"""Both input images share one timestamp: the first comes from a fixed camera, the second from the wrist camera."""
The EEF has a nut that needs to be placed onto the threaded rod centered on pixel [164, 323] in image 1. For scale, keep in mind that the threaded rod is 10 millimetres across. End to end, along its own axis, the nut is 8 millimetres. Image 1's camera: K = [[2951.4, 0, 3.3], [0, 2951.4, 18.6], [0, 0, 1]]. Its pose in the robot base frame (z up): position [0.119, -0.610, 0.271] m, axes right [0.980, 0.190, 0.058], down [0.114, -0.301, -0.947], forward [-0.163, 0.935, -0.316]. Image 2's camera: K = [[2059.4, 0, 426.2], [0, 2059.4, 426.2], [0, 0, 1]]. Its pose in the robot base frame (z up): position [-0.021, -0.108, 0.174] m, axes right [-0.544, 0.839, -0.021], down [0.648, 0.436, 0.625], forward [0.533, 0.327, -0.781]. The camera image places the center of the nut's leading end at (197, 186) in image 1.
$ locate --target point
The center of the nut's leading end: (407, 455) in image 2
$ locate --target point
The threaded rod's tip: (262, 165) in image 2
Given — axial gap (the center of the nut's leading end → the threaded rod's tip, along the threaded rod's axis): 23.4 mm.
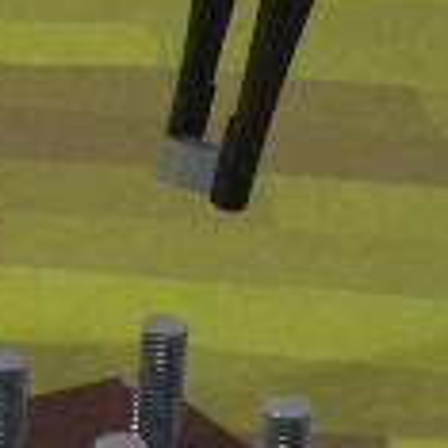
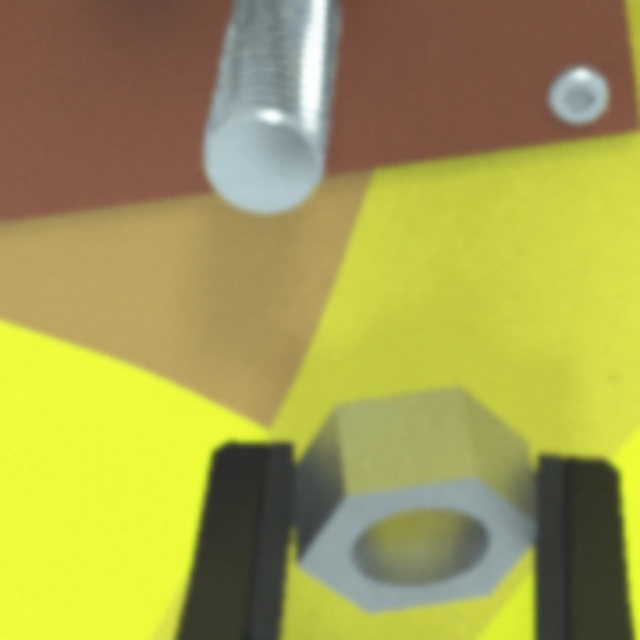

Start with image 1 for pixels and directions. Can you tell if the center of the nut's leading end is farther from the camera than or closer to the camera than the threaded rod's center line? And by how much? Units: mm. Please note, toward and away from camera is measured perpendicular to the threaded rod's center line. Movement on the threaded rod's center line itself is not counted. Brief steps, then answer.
Image 1: leading end at (197, 186), threaded rod at (164, 323)
Image 2: leading end at (407, 455), threaded rod at (262, 165)
Let g be the gap along the axis, d the offset away from image 1's camera, and s the offset to the right in image 1
s ≈ 4.3 mm
In image 1 it looks 27.9 mm out along the axis: 0.91 g + 0.41 d = 27.9
In image 2 it looks 14.2 mm across the axis (right is positive): 0.96 d - 0.29 s = 14.2
Solving: g = 23.4 mm, d = 16.1 mm
Final answer: farther, 16.1 mm
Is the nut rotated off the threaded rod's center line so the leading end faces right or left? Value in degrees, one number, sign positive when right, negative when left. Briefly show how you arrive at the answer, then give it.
Leading end at (197, 186)
10 mm back along its center line: (209, 138)
If it were straight, that would be at (201, 139)
The difference has a component of 7.8 px right
At about 5.0 px/mm, that's 7.8 / 5.0 = 1.6 mm
Its rear end leans asin(1.6 / 10) = 9° that way, so its leading end points left
Final answer: -9
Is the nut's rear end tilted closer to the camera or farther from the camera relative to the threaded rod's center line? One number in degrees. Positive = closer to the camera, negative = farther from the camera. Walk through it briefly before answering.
Leading end at (197, 186)
10 mm back along its center line: (209, 138)
If it were straight, that would be at (201, 139)
The difference has a component of 4.2 px farther from the camera
At about 1.75 px/mm, that's 4.2 / 1.75 = 2.4 mm
Its rear end leans asin(2.4 / 10) = 14° that way, so its leading end points closer to the camera
Final answer: -14
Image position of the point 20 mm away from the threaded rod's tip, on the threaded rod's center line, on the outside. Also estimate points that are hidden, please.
(172, 230)
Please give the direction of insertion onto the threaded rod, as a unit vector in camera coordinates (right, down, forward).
[-0.06, 0.95, 0.32]
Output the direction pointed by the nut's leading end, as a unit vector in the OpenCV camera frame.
[-0.23, 0.97, 0.09]
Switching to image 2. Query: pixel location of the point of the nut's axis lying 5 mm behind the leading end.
(415, 509)
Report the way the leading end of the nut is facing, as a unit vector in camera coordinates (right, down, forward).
[-0.12, -0.79, 0.60]
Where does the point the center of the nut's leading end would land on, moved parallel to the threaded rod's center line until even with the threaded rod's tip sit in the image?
(415, 280)
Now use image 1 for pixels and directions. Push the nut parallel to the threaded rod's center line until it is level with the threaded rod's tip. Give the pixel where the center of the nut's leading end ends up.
(188, 293)
